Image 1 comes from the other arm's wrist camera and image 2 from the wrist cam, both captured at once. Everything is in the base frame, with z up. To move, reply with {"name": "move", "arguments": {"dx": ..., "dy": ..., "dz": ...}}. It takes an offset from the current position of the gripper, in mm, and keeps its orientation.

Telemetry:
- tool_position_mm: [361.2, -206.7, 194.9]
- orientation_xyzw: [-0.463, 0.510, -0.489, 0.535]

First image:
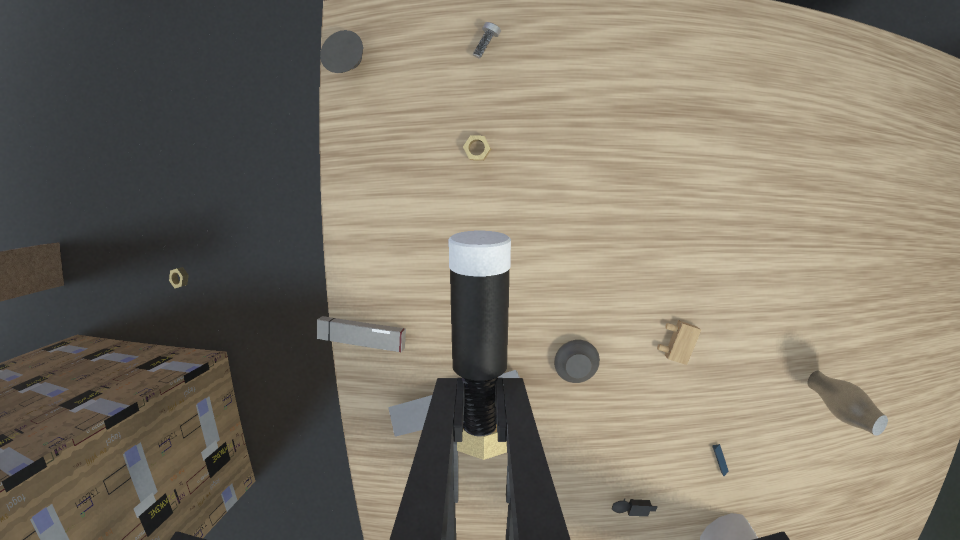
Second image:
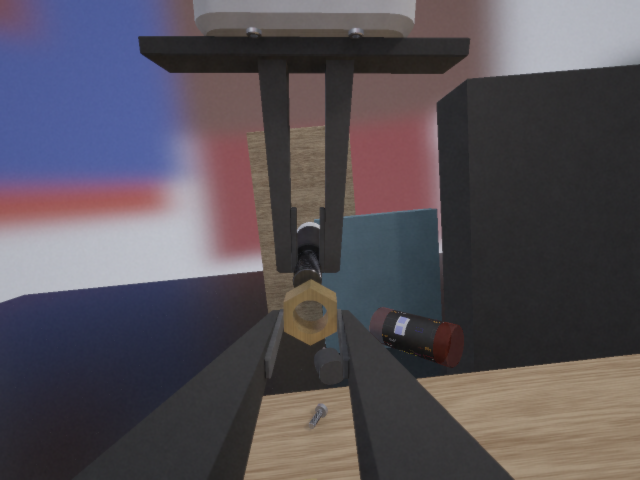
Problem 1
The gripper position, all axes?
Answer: [361.2, -206.7, 194.9]
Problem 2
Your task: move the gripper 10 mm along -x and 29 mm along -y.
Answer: {"name": "move", "arguments": {"dx": -10.0, "dy": -29.0, "dz": 0.0}}
